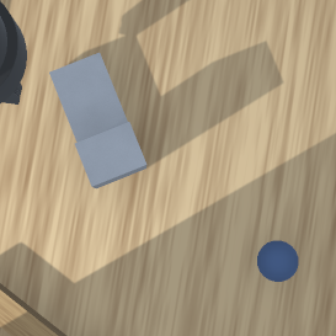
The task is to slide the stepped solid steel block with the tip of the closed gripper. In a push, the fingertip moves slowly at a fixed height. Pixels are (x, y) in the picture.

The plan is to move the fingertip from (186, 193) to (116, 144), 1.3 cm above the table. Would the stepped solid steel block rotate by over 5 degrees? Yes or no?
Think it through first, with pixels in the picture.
In the picture, it goes mostly left.
The center of mass is at (104, 137).
The push's line passes through the center of mass.
Pushing left, through the center of mass, slides it with almost no turn.
Answer: No
